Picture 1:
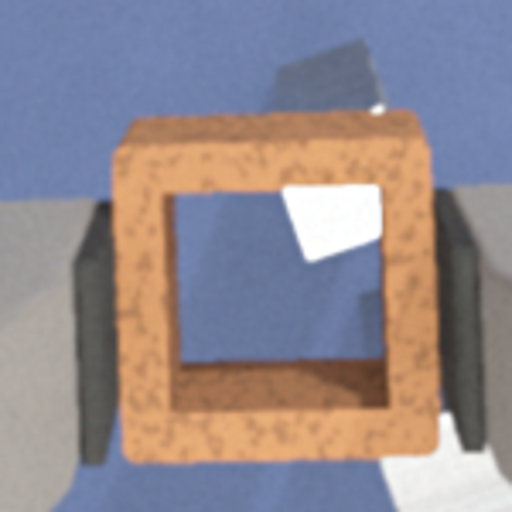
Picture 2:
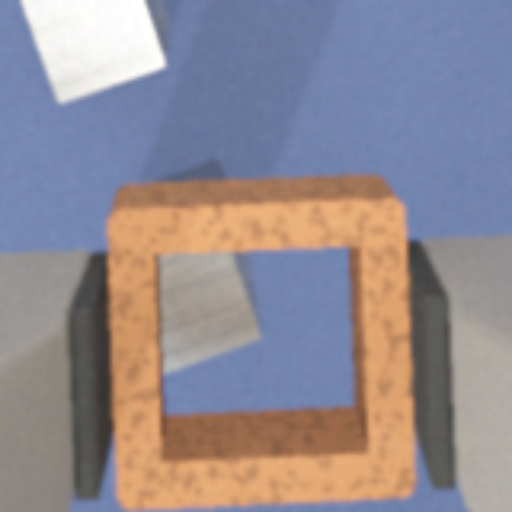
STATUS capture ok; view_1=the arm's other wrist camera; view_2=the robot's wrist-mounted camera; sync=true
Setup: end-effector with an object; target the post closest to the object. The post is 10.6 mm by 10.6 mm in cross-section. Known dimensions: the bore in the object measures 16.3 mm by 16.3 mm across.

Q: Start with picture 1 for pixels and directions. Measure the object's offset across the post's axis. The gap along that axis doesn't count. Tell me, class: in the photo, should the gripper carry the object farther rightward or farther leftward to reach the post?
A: It should carry it farther rightward.
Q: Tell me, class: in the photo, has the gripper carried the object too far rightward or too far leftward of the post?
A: It has carried it too far leftward.
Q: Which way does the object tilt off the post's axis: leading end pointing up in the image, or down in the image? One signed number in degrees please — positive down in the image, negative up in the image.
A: 0
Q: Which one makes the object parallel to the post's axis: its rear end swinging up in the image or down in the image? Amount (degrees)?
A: 0 degrees
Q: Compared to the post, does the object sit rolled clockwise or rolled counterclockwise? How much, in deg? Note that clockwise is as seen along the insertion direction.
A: 18 degrees clockwise
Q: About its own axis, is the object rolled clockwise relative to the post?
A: Yes
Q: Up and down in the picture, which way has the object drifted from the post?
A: Down
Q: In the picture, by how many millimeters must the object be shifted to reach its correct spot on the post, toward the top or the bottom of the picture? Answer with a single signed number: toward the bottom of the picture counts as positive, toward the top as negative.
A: -2.8 mm
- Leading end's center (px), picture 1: x=278, y=258
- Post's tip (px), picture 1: x=345, y=183
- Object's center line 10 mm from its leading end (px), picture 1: x=275, y=299
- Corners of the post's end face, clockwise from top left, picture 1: x=268, y=146, x=381, y=107, x=421, y=220, x=309, y=258
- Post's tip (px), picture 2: x=190, y=304
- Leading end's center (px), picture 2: x=256, y=315
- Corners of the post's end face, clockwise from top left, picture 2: x=119, y=271, x=224, y=232, x=262, y=338, x=156, y=376
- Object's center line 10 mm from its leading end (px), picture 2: x=261, y=352
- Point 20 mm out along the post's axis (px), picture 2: x=189, y=375
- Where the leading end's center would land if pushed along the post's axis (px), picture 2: x=250, y=274
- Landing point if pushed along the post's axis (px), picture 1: x=281, y=213
